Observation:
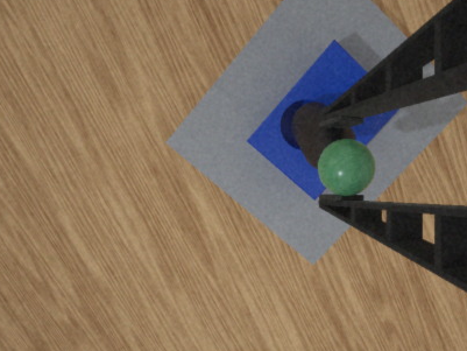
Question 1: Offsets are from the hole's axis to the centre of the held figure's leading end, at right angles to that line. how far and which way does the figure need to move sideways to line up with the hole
3.4 mm left
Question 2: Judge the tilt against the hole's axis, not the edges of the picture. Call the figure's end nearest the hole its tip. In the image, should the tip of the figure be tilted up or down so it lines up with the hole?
down
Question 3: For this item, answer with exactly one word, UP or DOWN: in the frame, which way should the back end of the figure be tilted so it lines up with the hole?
UP
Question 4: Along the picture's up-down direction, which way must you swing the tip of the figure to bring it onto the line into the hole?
Downward
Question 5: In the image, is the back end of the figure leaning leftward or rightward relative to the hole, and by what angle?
Rightward, 6°
